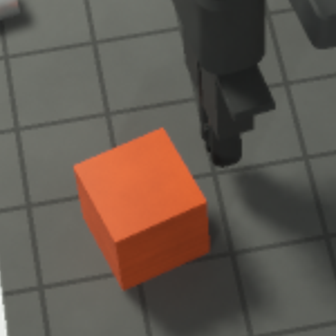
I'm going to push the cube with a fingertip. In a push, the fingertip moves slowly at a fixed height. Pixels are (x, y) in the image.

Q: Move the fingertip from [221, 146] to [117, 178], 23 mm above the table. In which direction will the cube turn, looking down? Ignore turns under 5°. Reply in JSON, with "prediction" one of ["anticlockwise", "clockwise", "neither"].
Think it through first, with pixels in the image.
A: In the image, it goes mostly left.
The center of mass is at [142, 209].
The push's line passes above the center of mass.
Pushing left, above the center of mass, turns it counterclockwise.
Answer: {"prediction": "anticlockwise"}
